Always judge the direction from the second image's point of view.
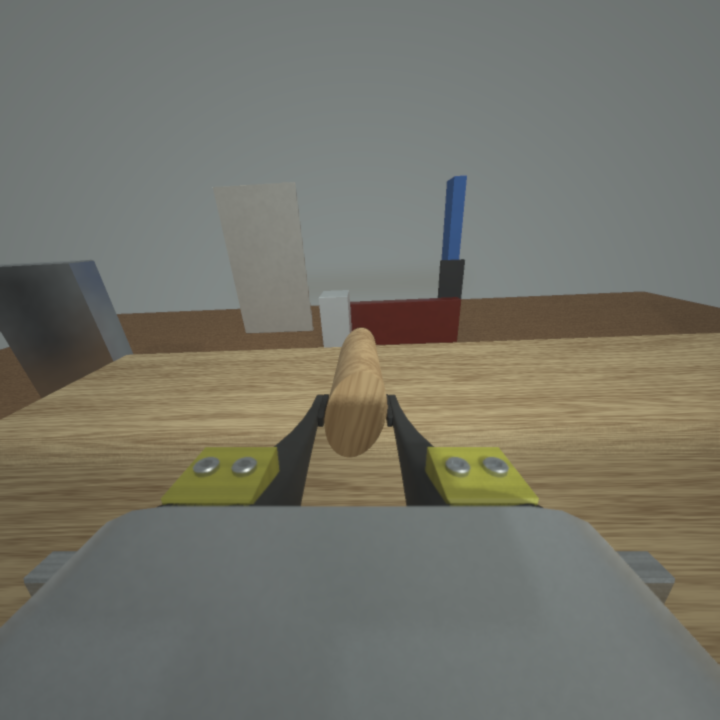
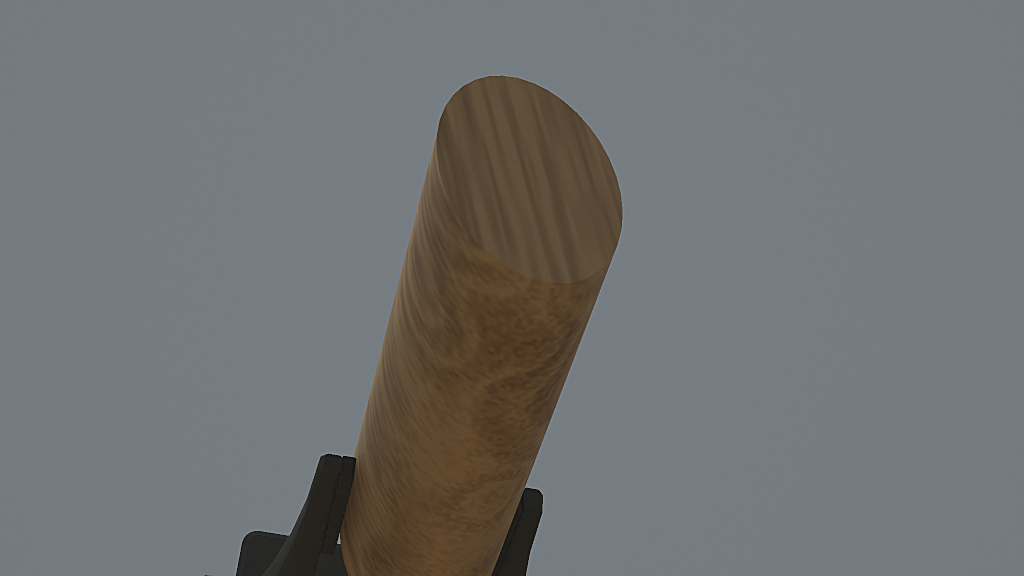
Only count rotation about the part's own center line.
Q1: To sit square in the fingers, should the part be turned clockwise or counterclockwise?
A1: clockwise
